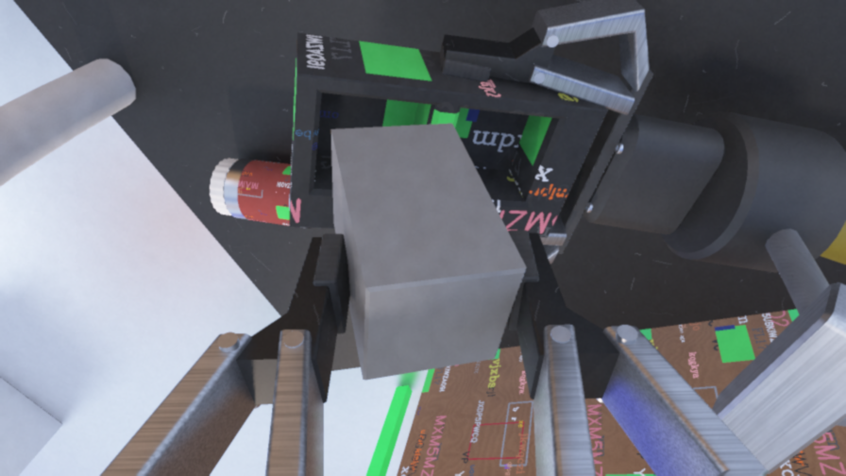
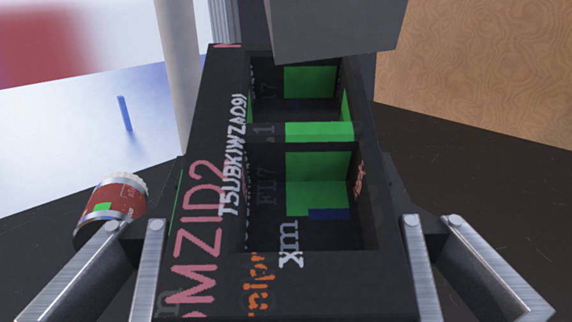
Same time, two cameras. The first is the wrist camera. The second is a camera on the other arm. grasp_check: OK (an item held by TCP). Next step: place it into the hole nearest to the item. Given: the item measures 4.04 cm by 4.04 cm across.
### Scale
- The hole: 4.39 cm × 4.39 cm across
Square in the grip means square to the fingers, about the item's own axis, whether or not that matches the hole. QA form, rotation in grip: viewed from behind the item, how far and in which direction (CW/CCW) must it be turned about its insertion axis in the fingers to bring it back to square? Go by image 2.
7° CCW

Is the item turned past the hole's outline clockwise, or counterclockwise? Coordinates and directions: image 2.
counterclockwise

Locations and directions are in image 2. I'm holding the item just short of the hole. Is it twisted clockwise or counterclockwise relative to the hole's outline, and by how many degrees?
Counterclockwise, 7 degrees.

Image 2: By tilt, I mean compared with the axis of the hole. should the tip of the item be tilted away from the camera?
no

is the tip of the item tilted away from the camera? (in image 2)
yes

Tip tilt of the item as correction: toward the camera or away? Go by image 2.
As correction, the tip should be tilted 5° toward the camera.

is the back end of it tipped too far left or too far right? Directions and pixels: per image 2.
left

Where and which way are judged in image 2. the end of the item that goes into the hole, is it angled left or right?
right

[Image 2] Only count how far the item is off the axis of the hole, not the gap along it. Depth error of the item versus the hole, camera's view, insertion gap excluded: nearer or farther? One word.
nearer

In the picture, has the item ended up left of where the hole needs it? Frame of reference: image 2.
No
